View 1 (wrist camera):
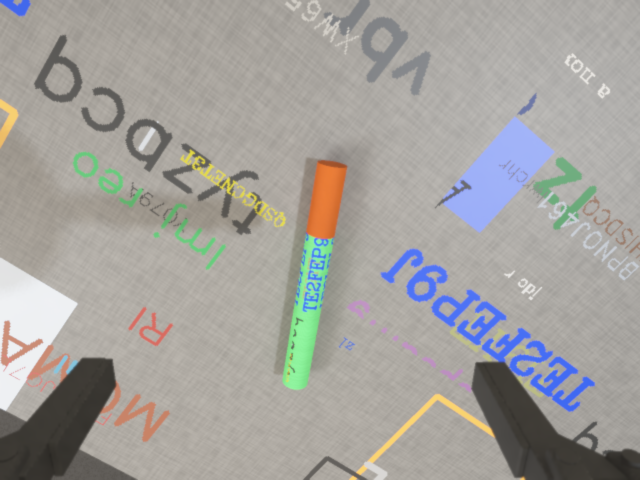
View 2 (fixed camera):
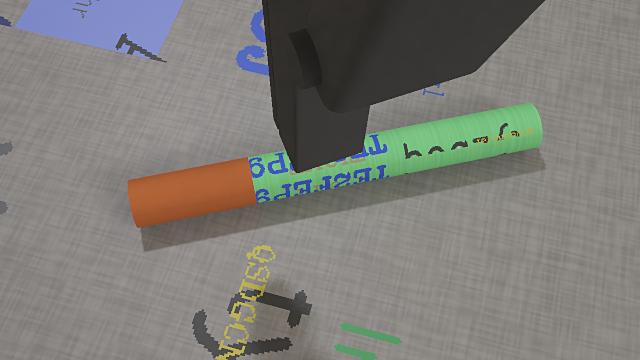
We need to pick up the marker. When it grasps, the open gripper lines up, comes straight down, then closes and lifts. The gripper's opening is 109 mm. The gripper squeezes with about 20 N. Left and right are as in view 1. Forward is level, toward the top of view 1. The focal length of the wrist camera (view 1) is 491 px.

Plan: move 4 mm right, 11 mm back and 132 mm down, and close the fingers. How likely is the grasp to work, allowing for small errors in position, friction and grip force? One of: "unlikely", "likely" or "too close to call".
too close to call
